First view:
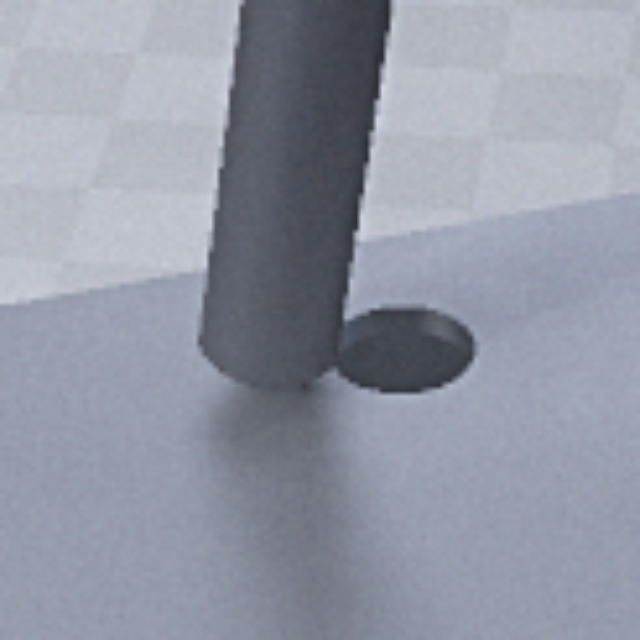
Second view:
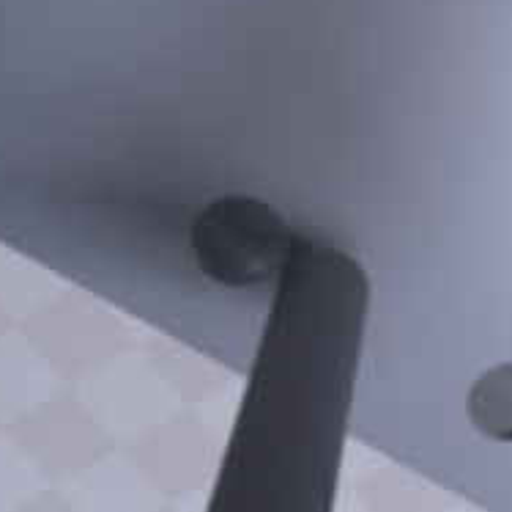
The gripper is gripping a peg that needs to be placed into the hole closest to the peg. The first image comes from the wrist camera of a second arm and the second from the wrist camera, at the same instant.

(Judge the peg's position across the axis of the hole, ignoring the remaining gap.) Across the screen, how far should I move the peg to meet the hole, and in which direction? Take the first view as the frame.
10.4 mm to the right
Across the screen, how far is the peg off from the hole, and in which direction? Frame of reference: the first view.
10.4 mm to the left
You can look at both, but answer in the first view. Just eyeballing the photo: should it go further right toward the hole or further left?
It should go further right.
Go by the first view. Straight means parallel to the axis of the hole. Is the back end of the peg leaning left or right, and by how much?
Right, 8°
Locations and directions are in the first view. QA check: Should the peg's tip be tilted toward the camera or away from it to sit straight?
The tip should be tilted 4° away from the camera.
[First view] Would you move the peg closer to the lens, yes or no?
No
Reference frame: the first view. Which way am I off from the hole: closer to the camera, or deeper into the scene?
Closer to the camera.
